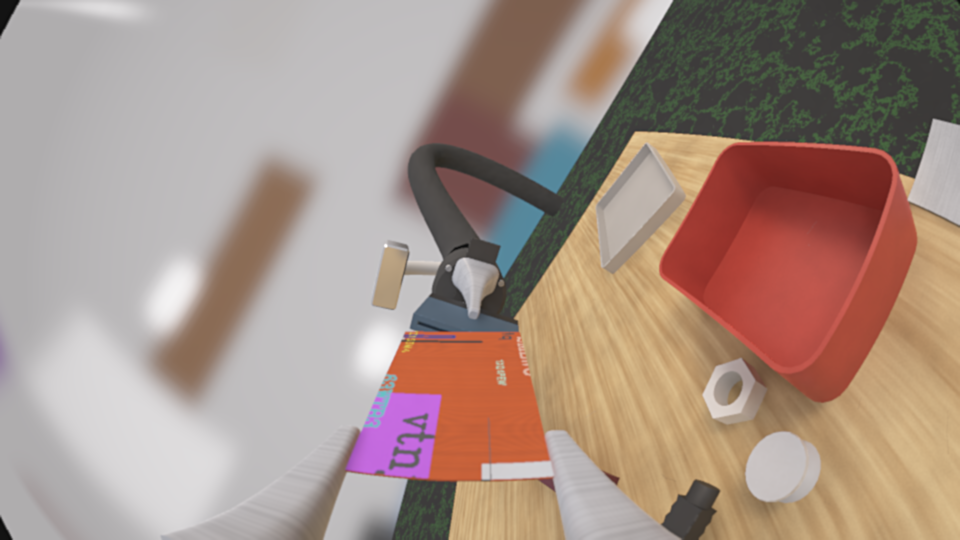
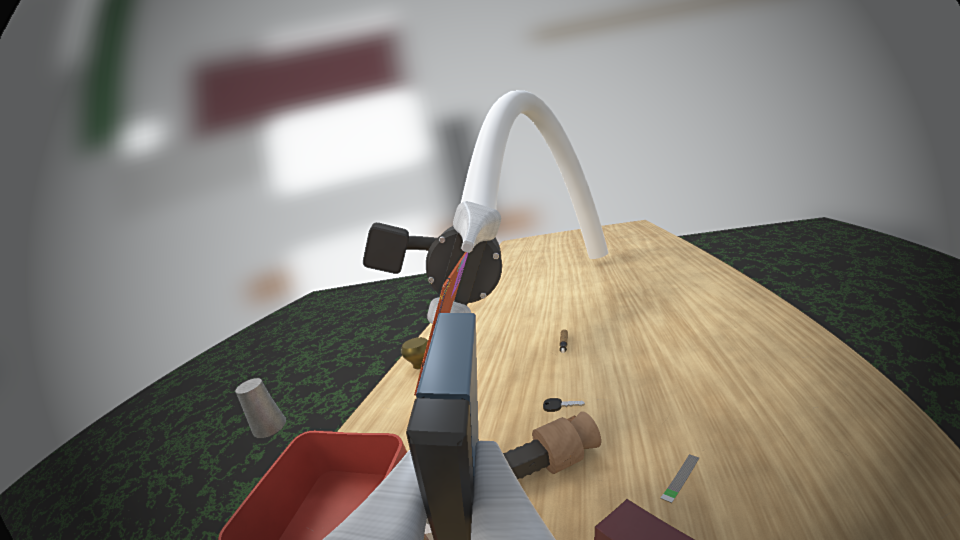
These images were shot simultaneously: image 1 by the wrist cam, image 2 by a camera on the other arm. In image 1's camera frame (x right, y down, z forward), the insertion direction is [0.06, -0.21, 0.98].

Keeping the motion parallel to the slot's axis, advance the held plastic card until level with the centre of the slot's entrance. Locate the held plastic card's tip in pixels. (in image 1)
(469, 312)
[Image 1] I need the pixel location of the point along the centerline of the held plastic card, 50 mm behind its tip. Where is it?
(454, 397)
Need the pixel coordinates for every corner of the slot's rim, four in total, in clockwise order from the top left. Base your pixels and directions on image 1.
(419, 322), (510, 351), (508, 354), (418, 325)
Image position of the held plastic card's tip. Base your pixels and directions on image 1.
(462, 332)
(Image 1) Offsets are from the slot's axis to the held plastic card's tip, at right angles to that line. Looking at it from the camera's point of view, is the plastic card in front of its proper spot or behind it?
front
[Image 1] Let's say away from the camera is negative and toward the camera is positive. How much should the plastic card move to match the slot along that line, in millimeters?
-15.8 mm
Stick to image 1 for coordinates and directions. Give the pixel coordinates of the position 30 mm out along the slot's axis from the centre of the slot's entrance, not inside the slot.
(455, 361)
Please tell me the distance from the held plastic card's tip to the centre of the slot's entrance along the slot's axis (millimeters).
30.4 mm
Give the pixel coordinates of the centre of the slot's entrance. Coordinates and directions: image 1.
(463, 338)
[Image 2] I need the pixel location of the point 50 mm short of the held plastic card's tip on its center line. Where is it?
(448, 305)
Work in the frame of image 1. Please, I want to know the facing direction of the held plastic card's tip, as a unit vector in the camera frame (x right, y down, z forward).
[-0.02, -0.29, 0.96]
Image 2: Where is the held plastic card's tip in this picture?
(427, 345)
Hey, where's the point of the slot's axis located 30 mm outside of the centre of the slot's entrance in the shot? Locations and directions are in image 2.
(466, 349)
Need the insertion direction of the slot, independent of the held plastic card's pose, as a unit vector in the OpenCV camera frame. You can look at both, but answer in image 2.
[0.00, 0.35, -0.94]
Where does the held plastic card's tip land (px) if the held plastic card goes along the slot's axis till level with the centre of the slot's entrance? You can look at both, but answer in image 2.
(414, 393)
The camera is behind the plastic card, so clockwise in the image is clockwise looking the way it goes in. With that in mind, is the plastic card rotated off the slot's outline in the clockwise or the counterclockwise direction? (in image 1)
It's rotated off in the counterclockwise direction.
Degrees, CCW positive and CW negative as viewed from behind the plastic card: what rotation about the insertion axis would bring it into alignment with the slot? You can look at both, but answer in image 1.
-17°
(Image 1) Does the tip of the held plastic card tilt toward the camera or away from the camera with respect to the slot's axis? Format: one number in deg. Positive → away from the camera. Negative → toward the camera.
-3
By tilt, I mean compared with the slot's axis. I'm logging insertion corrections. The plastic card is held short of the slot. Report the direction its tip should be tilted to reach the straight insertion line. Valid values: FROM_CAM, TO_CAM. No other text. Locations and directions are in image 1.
FROM_CAM
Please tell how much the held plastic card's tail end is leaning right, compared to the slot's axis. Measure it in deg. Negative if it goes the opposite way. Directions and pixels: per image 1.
6
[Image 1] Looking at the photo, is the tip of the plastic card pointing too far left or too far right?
It's pointing too far left.
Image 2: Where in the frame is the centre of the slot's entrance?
(461, 397)
